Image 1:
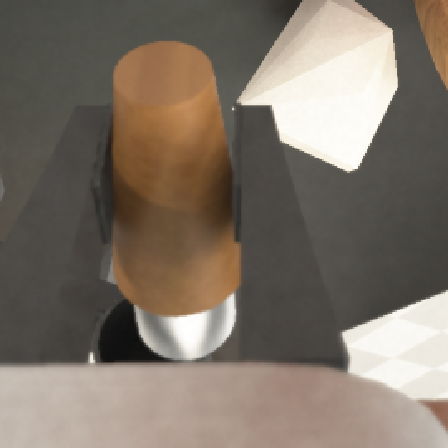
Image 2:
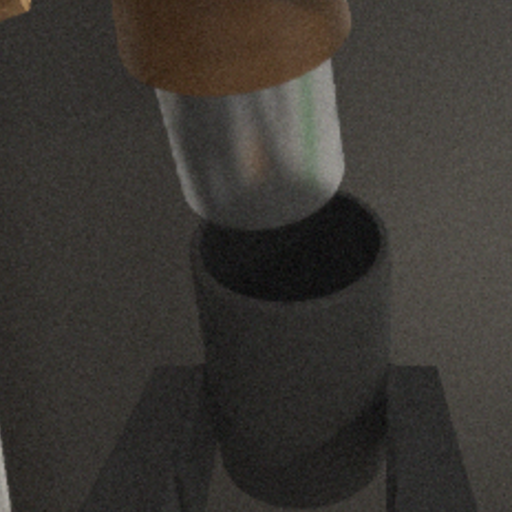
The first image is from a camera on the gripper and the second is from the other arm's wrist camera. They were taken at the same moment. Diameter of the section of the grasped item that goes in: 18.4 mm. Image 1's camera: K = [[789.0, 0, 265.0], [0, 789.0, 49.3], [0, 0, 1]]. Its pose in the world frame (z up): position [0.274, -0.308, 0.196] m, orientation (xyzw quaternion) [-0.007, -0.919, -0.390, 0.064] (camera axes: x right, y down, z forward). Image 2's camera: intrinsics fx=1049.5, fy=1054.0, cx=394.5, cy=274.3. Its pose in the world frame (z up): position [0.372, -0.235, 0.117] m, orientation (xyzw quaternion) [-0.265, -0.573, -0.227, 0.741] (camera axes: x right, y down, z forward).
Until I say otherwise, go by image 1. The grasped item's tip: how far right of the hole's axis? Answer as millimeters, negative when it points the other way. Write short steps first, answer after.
Leading end at x=186, y=317, hole at x=151, y=338
Gap along the axis ≈ 3.8 mm
Pushed straight in, it lands at x=187, y=326
Its miss has a component of 36.8 px right
Scale that way ≈ 5.31 px/mm
Offset = 36.8 / 5.31 = 6.9 mm
Answer: +6.9
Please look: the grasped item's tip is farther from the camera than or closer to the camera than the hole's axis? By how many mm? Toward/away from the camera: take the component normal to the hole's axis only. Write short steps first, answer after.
Image 1: leading end at x=186, y=317, hole at x=151, y=338
Image 2: leading end at x=264, y=179, hole at x=290, y=240
Let g be the gap along the axis, d the offset away from image 1's camera, and s the offset to the right in image 1
s ≈ 6.9 mm
In image 1 it looks 2.4 mm out along the axis: 0.44 g + 0.9 d - 0.04 s = 2.4
In image 2 it looks 7.1 mm out along the axis: 0.77 g - 0.12 d + 0.62 s = 7.1
Solving: g = 3.8 mm, d = 1.1 mm
Answer: Farther, 1.1 mm
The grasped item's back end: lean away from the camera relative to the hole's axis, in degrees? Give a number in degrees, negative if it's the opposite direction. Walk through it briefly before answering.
If it were straight, the grasped item would be seen about 27° from end-on
It's seen about 32° from end-on
Its back end leans 32 - 27 = 5° farther from the camera, so its leading end points closer to the camera
Answer: +5
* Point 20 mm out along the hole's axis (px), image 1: x=143, y=284
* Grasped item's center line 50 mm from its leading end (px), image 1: x=168, y=130
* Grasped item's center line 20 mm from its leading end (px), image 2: x=233, y=21
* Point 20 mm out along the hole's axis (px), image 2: x=279, y=83
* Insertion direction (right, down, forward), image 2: [-0.01, 0.75, 0.66]
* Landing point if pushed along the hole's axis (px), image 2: x=266, y=206
